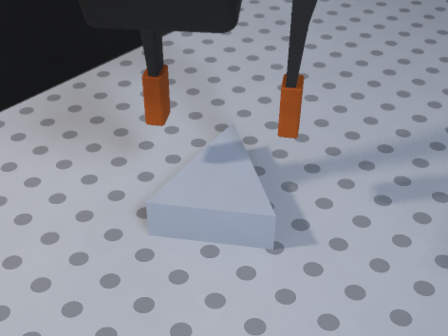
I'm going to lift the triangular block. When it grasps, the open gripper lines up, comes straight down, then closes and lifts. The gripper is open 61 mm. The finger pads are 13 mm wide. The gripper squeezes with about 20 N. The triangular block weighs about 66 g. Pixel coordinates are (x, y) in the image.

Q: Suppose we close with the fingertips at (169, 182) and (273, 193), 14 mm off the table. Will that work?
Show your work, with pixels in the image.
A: Way in: clear.
The fingers overlap it by 10 mm from their tips.
Width at the pads: 49 mm
Once gripped, the pads press on it about 20° from head-on.
Weight: about 66 g
Center of mass: (218, 193), 2 mm horizontally from the middle of where it's gripped
The pads can hold that.
Answer: Yes.
